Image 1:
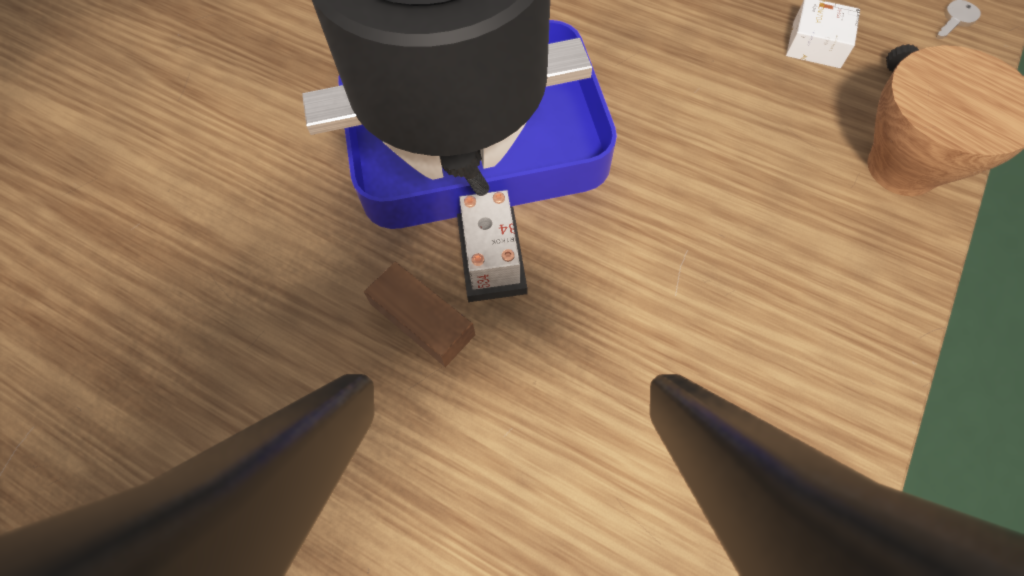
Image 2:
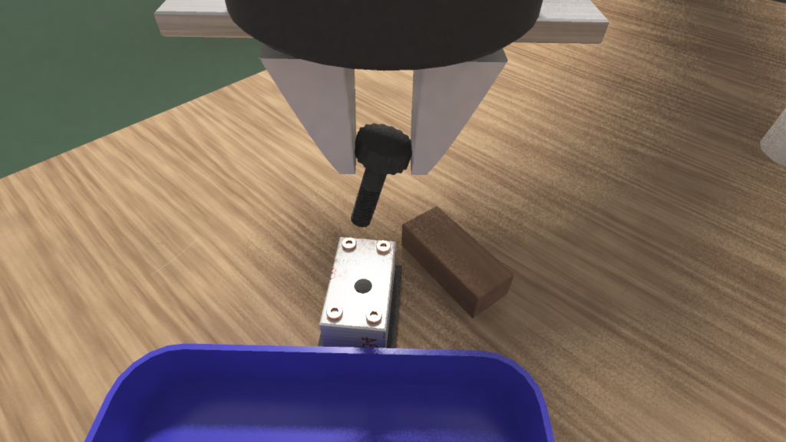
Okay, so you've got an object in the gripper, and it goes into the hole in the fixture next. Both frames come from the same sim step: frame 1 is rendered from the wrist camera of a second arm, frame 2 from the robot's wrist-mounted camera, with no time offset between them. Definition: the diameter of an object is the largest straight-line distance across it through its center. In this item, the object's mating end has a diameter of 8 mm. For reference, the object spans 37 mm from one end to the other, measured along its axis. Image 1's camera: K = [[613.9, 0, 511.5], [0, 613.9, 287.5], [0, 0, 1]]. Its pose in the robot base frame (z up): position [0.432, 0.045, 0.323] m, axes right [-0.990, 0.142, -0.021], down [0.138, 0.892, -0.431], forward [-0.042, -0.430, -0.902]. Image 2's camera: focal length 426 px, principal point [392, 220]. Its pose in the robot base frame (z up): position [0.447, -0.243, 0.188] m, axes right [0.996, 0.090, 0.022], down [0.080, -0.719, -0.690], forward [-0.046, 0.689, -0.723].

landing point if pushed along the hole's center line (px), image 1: [486, 228]
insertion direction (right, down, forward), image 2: [-0.02, 0.69, 0.72]
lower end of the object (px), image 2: [360, 220]
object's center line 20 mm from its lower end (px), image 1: [469, 169]

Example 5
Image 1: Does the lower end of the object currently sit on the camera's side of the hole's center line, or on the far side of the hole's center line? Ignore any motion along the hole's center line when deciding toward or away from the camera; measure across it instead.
camera's side

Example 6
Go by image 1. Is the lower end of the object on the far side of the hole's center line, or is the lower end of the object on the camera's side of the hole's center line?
camera's side
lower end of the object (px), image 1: [482, 189]
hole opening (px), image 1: [485, 223]
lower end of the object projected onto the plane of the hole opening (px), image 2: [363, 279]
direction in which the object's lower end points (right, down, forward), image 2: [-0.28, 0.70, 0.66]
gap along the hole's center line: 37.9 mm
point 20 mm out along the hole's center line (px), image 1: [482, 203]
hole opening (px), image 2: [363, 286]

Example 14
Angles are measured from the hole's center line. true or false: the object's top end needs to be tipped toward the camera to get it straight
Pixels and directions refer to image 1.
false

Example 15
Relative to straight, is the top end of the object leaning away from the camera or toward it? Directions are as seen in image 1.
It leans 5 degrees toward the camera.
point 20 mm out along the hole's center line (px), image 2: [361, 257]
